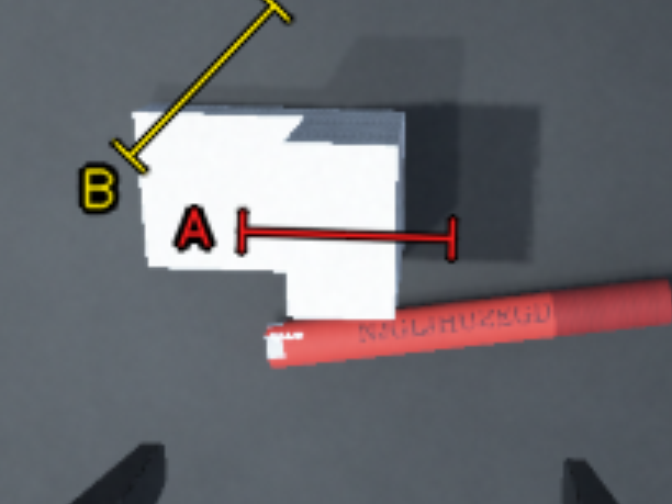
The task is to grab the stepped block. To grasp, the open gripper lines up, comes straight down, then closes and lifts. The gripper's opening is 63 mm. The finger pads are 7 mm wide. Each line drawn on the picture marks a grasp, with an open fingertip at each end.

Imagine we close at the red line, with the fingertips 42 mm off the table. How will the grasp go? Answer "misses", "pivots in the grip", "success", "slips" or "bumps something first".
success
